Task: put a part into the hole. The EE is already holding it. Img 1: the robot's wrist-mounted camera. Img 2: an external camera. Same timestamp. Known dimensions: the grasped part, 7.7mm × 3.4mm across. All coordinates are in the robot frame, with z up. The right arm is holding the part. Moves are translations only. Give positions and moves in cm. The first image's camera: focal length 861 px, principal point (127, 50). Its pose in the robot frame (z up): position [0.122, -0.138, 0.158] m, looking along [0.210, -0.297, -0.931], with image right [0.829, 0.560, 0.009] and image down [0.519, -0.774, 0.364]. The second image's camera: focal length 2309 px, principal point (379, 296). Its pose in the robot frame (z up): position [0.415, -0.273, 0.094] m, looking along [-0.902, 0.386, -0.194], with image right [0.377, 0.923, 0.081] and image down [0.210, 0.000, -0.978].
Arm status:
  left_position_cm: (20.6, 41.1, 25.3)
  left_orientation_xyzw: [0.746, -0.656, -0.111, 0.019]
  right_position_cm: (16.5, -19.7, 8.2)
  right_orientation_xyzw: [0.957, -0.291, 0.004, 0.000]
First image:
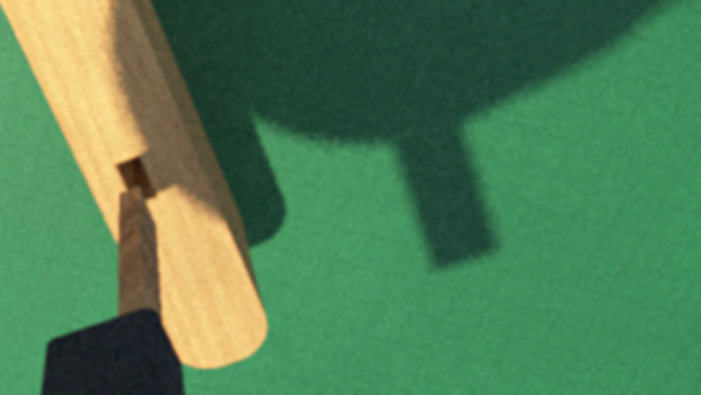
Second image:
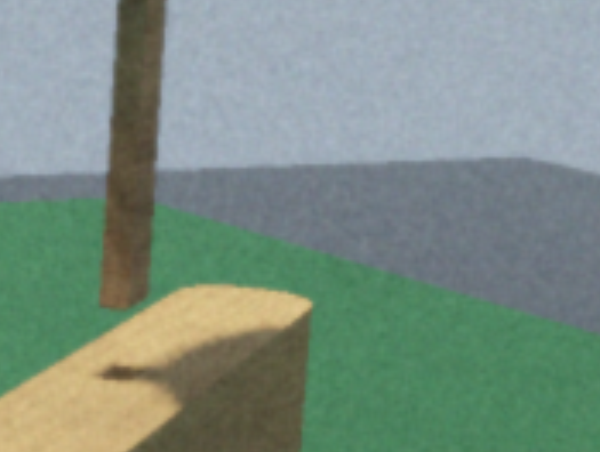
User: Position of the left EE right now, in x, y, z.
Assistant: (20.6, 41.1, 25.3)
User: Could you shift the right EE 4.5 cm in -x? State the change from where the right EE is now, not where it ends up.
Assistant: (-4.5, 0.0, 0.0)
